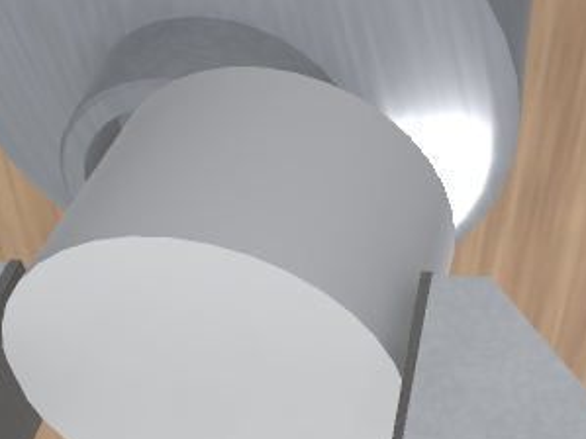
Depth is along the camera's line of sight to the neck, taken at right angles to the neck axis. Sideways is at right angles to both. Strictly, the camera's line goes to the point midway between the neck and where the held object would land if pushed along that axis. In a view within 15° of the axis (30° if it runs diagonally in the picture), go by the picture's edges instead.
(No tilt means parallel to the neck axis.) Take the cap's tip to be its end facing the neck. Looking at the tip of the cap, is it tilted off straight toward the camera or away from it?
Away

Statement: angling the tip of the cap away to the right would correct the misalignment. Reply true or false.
false

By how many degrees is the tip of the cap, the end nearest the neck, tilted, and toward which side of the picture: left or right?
4.3° to the right

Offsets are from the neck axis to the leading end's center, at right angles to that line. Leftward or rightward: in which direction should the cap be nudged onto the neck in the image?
Leftward

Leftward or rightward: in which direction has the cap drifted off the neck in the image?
Rightward

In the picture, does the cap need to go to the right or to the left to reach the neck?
It needs to go to the left.

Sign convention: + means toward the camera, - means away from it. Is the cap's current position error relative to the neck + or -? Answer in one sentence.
The error is +.
